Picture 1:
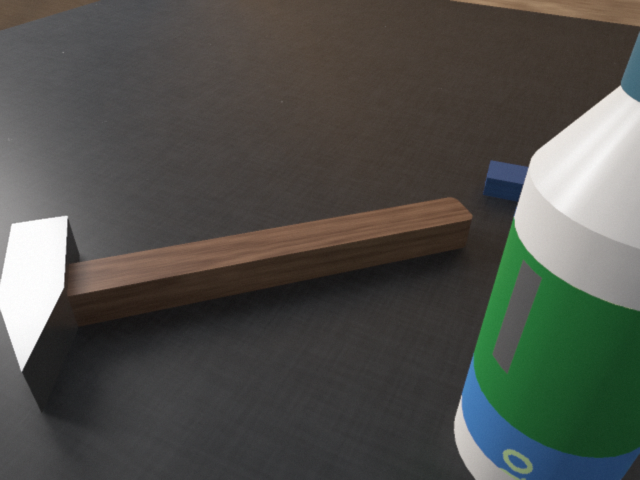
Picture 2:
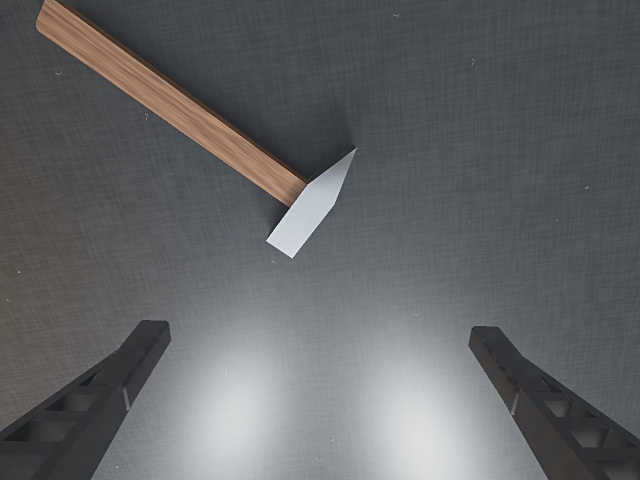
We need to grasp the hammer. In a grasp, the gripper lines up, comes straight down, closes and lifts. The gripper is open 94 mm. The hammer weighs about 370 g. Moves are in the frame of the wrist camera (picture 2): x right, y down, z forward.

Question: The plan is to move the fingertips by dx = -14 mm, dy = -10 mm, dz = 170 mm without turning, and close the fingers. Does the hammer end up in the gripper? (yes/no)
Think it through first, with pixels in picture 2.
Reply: Open fingertips: (244, 263) and (362, 266)
Their height above the table: 14 mm
Way in: clear.
Between the pads: nothing. They close 8 mm to the side of it.
Answer: no
